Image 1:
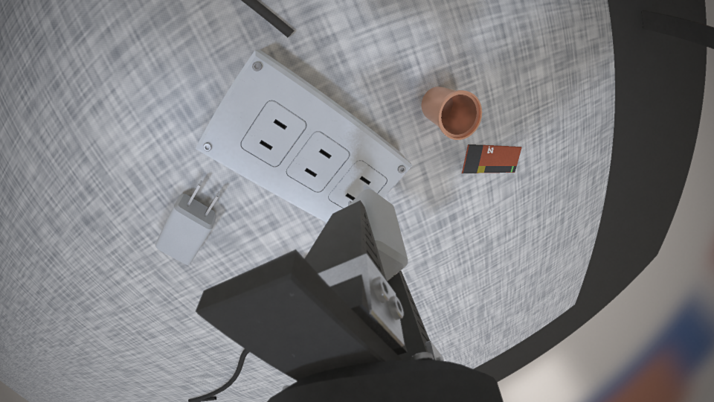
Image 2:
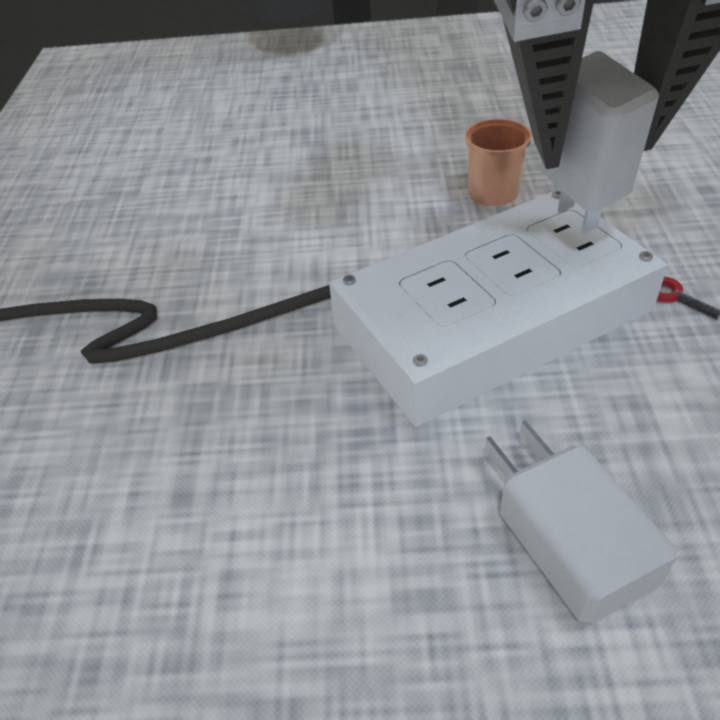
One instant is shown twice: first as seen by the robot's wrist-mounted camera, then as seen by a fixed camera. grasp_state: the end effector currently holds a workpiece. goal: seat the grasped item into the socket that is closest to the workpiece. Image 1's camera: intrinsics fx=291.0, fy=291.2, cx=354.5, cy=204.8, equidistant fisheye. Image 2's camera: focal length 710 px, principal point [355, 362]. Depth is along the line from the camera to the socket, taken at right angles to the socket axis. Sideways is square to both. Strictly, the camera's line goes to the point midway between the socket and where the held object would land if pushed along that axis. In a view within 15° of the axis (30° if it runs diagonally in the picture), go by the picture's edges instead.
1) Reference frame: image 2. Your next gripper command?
Tilt the workpiece's back end 10° farther from the camera, pivoting on its tip. Then guide it straight in.
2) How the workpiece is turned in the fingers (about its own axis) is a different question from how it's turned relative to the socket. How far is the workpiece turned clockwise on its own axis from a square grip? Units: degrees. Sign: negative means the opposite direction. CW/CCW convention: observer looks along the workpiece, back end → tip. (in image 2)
-22
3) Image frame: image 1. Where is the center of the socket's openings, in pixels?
[358, 189]
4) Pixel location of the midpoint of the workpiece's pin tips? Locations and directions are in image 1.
[361, 196]
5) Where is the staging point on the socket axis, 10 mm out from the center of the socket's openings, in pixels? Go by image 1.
[362, 197]
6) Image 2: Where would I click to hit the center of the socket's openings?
[573, 237]
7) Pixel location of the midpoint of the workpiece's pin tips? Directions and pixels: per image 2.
[577, 219]
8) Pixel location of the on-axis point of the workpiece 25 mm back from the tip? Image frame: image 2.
[588, 165]
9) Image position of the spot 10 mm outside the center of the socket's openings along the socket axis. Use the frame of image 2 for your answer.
[577, 214]
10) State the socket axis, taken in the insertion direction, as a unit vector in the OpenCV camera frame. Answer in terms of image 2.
[0.07, 0.69, 0.72]
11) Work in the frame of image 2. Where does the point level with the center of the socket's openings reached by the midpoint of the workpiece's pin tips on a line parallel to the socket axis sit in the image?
[573, 237]
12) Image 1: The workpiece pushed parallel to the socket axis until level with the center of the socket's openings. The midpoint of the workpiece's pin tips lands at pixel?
[357, 189]
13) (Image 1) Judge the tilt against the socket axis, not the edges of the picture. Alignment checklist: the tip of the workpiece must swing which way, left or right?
left
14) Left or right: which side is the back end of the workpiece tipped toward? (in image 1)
Left
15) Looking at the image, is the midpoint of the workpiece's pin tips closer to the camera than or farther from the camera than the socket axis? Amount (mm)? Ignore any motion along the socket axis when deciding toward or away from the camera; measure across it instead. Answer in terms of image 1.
0.1 mm farther
